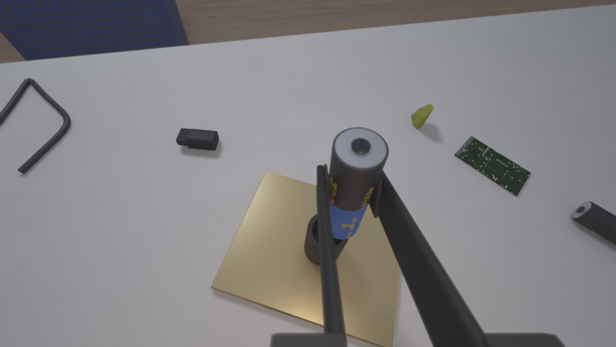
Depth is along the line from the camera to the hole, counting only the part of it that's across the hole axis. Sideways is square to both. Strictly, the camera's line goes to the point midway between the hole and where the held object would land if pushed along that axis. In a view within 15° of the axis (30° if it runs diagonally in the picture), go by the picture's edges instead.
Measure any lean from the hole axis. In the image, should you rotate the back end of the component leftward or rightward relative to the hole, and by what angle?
Rightward, 4°
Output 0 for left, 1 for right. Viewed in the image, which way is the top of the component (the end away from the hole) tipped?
0
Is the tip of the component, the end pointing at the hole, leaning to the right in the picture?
Yes
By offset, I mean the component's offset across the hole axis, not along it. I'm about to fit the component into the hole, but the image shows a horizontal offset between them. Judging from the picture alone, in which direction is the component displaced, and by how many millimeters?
Right, 5.3 mm.
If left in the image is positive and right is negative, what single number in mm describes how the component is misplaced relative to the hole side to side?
-5.3 mm
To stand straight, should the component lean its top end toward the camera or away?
away
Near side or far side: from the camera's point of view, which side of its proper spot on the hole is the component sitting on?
Near side
